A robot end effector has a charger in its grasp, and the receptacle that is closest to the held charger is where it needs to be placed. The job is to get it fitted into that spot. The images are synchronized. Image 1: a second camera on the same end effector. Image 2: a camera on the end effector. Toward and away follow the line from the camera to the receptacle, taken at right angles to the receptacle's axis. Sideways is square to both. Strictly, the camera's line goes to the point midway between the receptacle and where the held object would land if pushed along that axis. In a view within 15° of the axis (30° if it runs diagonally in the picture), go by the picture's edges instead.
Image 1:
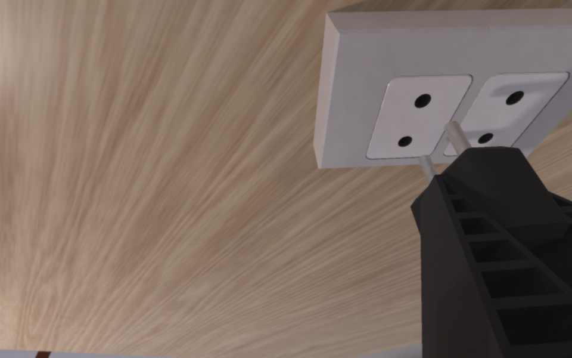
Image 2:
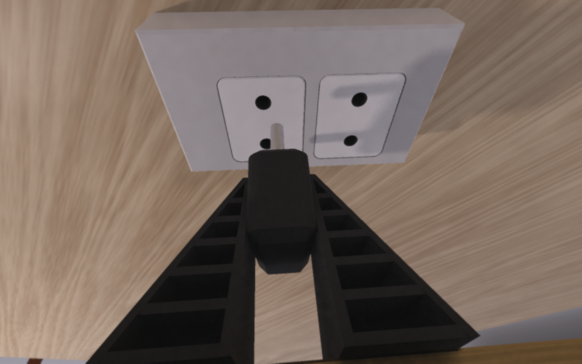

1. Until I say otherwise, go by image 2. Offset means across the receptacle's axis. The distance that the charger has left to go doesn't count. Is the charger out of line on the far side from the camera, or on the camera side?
On the far side from the camera, 1.0 mm.
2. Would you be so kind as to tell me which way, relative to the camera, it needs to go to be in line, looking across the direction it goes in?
Toward the camera
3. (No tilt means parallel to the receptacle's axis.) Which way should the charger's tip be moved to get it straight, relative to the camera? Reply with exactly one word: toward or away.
away
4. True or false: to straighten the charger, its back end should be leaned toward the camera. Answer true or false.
true
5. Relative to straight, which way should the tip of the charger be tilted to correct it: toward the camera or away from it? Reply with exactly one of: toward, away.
away
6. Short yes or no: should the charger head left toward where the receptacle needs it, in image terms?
Yes
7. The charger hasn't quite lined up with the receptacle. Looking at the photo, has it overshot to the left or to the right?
It has overshot to the right.
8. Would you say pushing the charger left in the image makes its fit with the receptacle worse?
No
